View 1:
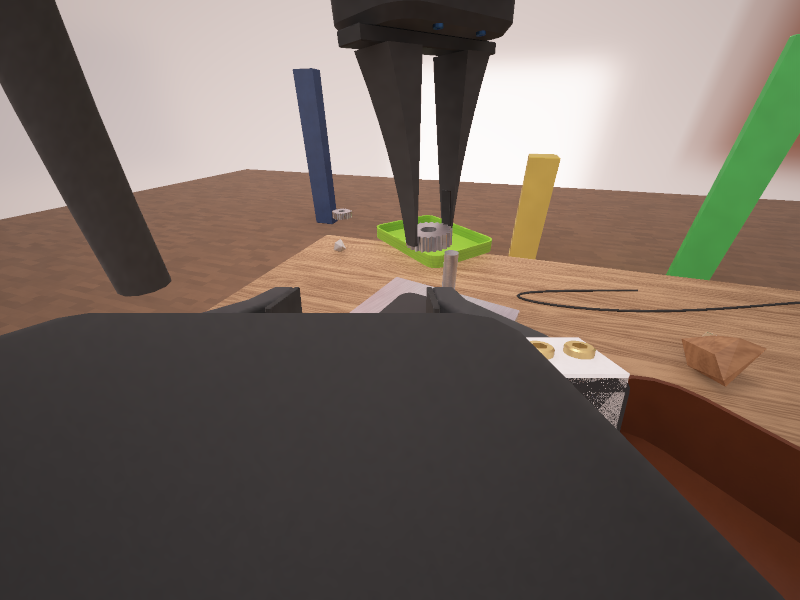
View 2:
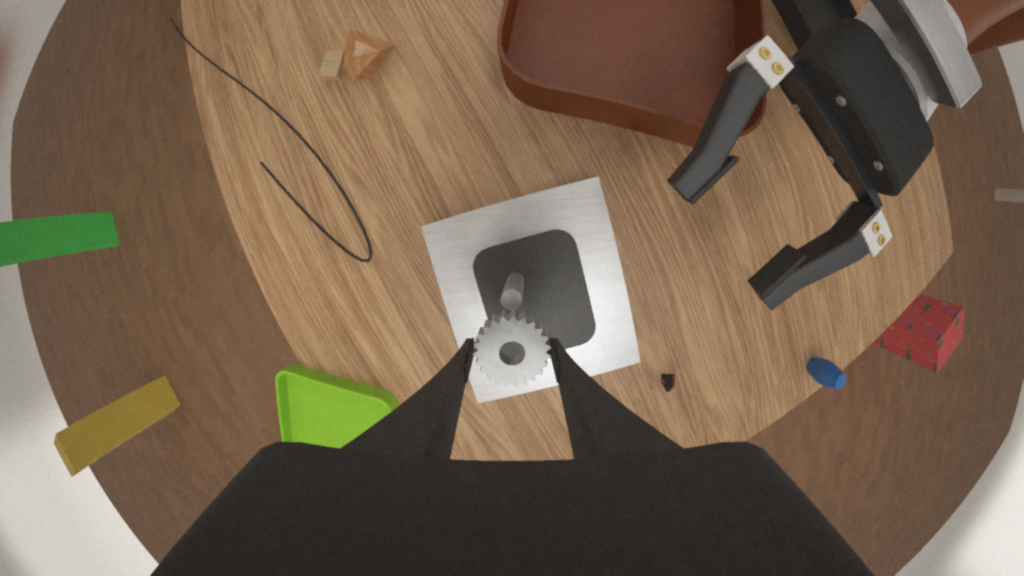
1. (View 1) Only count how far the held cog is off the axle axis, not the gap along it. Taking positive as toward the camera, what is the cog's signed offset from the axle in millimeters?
-13.0 mm
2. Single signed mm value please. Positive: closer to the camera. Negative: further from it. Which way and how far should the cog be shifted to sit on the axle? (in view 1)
13.0
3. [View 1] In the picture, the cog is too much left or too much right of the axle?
Too much left
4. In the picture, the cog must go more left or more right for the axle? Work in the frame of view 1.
More right
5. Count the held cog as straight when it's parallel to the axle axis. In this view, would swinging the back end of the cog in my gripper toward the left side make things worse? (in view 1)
Yes
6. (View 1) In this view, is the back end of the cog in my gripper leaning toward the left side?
Yes
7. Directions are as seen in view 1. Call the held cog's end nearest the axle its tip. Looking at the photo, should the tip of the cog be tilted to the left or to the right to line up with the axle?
To the left.
